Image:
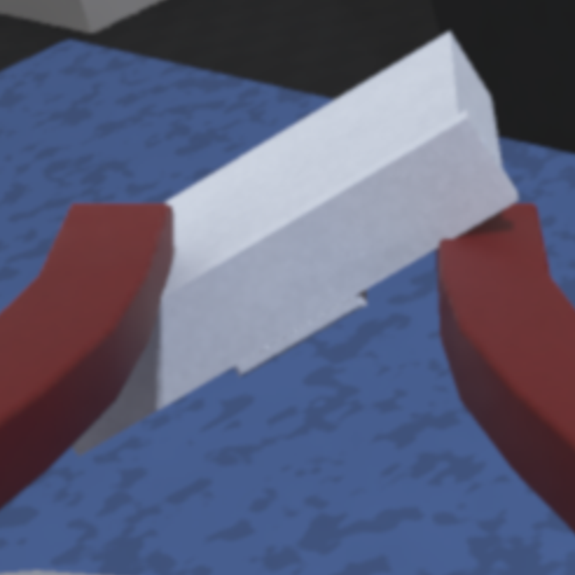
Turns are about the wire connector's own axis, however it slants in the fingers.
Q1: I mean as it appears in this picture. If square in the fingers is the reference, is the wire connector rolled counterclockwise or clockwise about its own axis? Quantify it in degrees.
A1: counterclockwise, 32°
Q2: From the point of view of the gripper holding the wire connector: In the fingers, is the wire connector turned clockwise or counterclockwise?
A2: counterclockwise
